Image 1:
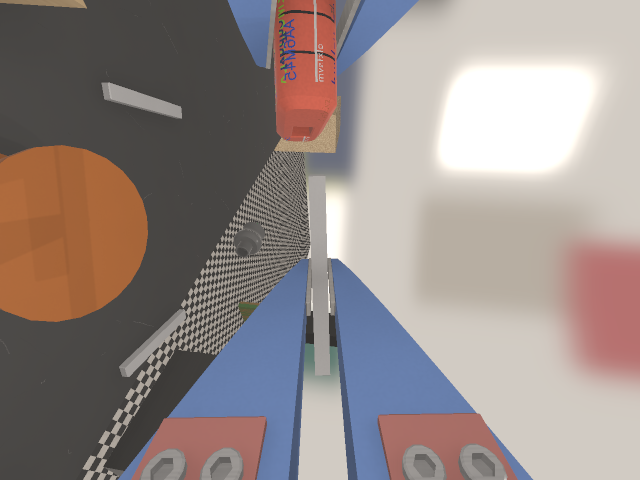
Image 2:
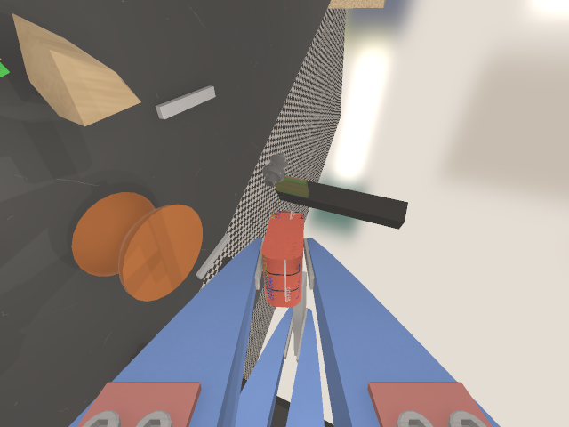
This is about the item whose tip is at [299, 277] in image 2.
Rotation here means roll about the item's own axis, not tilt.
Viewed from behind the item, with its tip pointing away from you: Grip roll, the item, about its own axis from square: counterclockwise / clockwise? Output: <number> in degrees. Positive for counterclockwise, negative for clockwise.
1.4
